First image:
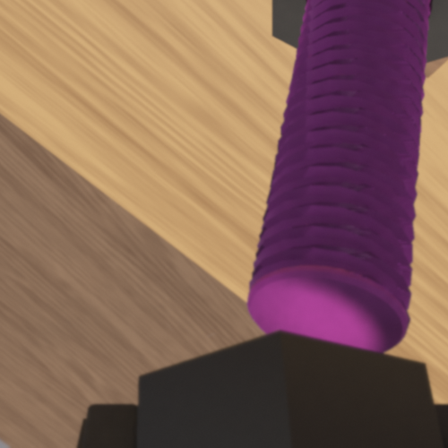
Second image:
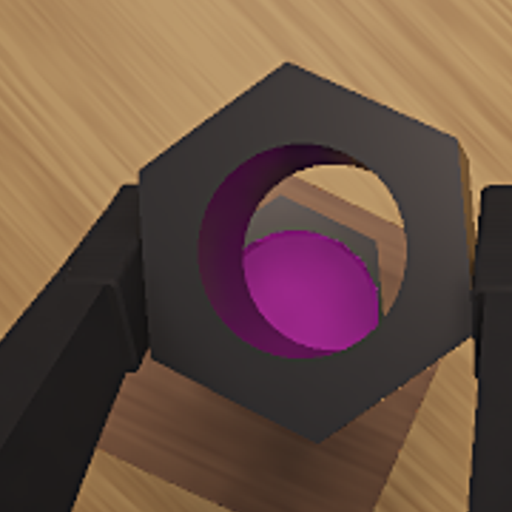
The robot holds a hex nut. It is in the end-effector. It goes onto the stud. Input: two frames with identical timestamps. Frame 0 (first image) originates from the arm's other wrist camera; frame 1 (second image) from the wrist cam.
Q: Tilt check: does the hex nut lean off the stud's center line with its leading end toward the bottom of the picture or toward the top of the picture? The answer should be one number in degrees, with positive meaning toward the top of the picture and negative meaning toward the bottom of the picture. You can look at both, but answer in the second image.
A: -1

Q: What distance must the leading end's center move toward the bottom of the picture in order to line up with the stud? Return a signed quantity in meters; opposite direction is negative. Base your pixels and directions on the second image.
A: 0.0077

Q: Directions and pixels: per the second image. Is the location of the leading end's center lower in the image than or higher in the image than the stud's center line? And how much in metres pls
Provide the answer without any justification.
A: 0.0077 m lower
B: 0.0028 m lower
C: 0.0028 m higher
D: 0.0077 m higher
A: D

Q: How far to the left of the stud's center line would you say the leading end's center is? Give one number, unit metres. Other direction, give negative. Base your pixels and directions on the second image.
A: -0.0042

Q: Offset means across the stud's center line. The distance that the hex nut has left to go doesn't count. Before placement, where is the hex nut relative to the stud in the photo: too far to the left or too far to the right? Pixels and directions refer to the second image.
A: It's too far to the right.

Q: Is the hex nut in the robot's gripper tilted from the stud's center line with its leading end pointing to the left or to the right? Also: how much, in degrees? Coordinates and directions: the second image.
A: 14° right

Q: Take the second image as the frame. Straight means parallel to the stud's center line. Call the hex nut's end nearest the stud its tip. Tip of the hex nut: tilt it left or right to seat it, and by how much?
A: Left by 14°
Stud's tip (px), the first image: [324, 320]
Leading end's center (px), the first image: [280, 402]
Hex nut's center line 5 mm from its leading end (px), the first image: [283, 437]
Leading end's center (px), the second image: [332, 257]
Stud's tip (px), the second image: [298, 312]
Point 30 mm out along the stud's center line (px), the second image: [305, 320]
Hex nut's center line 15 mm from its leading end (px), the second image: [309, 252]
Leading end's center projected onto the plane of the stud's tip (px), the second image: [328, 258]
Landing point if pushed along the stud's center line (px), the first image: [290, 340]

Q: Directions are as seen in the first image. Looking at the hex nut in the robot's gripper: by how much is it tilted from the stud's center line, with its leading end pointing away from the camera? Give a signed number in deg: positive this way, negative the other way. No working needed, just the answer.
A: -1
